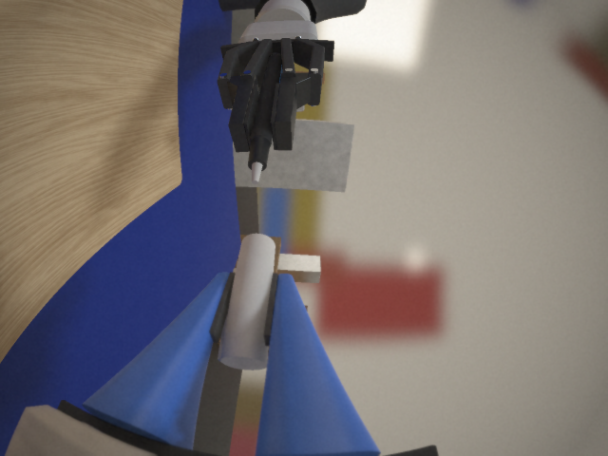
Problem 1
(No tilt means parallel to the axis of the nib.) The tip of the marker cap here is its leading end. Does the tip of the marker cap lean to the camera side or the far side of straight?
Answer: It leans to the far side, by 20°.
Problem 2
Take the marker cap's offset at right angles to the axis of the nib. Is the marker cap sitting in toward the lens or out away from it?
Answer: out
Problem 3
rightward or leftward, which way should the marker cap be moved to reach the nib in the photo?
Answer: leftward
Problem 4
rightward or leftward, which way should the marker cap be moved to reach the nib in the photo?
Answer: leftward
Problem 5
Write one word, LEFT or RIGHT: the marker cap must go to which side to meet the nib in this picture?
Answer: LEFT
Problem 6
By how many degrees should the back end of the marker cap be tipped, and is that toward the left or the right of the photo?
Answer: 4°, toward the right.
